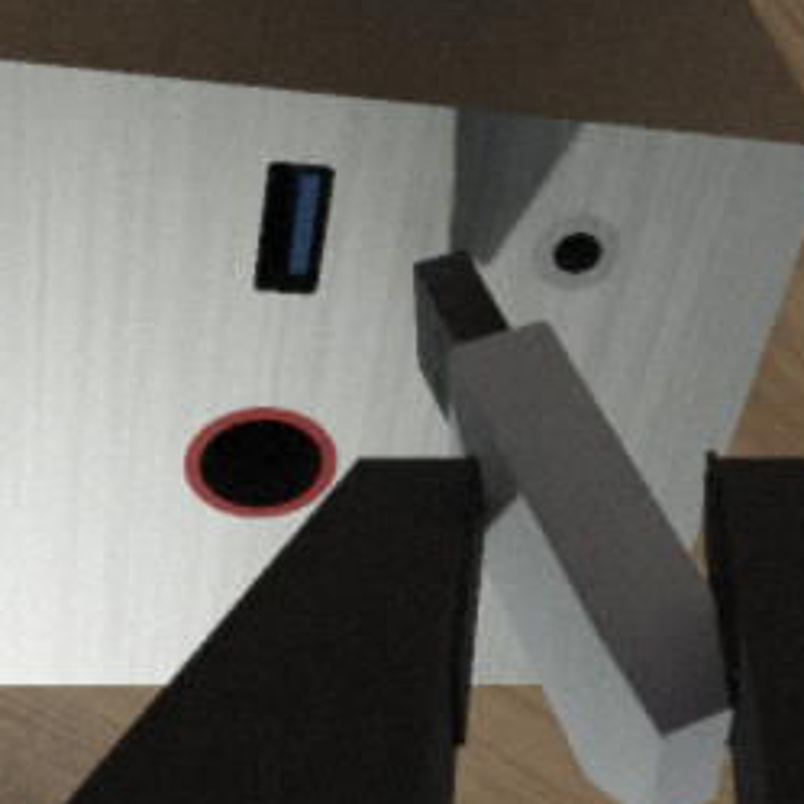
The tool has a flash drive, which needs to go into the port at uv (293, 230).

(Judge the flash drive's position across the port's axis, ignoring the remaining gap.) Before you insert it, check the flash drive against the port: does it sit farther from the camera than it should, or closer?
Farther

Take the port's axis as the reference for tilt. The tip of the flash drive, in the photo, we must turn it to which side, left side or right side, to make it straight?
right

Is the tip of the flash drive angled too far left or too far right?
Too far left

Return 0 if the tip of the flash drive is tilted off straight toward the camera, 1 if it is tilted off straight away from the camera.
0

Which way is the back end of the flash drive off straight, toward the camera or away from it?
Away from the camera, by 7.2°.

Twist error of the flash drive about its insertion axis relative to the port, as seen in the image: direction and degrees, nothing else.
counterclockwise 12.5°

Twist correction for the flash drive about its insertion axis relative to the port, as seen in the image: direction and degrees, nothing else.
clockwise 12.5°

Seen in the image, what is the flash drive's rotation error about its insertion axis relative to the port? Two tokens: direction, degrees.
anticlockwise 12.5

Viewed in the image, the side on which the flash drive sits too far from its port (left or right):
Right

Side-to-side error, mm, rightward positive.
11.1 mm

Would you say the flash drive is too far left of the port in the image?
No
